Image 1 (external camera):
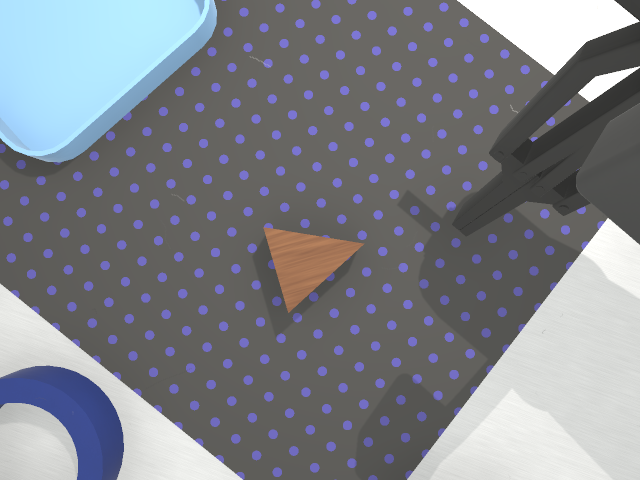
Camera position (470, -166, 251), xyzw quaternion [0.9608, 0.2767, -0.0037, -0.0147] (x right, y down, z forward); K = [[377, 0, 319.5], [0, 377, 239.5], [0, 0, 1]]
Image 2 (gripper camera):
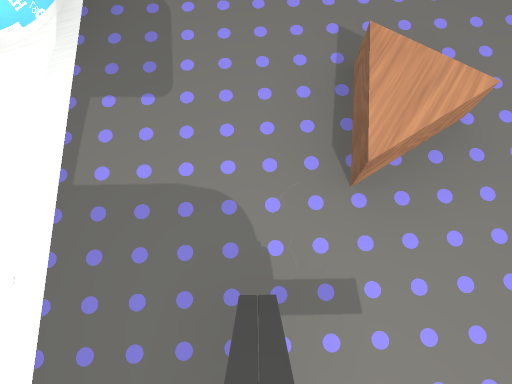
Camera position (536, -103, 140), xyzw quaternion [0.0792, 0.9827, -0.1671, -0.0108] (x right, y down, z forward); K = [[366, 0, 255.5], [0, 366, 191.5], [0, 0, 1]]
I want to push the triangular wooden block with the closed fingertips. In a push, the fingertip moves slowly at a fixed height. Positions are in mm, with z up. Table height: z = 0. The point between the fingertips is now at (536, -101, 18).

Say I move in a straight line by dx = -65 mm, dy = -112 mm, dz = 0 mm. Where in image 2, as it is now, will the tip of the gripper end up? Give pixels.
(367, 21)

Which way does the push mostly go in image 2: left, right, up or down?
up

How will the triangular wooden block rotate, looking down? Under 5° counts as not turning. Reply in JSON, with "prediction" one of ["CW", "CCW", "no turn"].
{"prediction": "CW"}

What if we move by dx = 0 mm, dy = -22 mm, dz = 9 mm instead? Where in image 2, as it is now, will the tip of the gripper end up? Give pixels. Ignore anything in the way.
(246, 251)
